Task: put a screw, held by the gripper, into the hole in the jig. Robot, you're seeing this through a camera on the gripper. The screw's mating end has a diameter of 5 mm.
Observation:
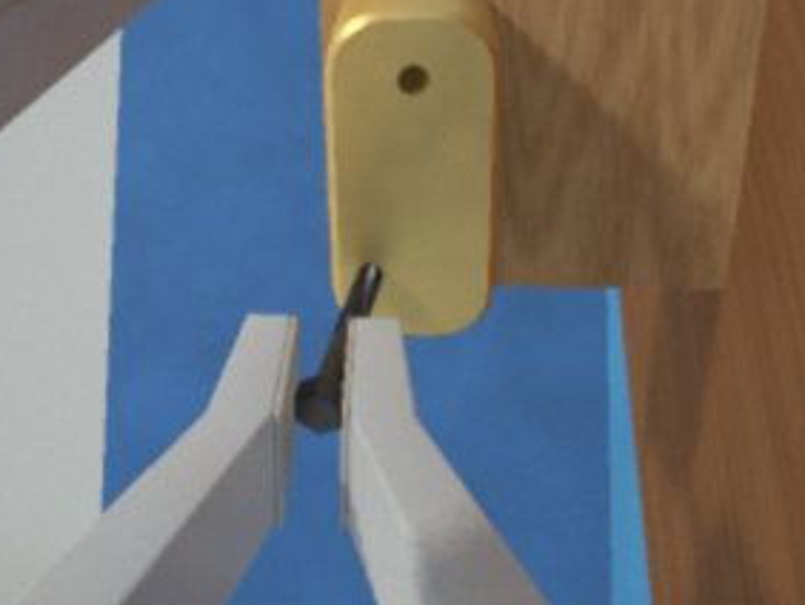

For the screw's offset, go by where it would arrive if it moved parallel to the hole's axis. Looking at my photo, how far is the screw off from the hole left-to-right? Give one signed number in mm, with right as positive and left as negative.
-4 mm
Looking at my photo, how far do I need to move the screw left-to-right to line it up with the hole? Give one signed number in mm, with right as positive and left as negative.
+4 mm
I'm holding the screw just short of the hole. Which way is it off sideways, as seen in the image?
Left.
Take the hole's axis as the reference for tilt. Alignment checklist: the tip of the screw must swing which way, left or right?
left
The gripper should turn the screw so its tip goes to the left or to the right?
So the tip goes to the left.
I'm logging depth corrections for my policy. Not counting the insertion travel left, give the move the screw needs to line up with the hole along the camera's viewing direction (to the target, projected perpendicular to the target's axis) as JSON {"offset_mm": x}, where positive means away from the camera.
{"offset_mm": -37}
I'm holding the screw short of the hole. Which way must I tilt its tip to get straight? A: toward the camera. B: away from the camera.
B
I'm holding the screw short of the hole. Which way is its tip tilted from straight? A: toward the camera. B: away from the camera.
A
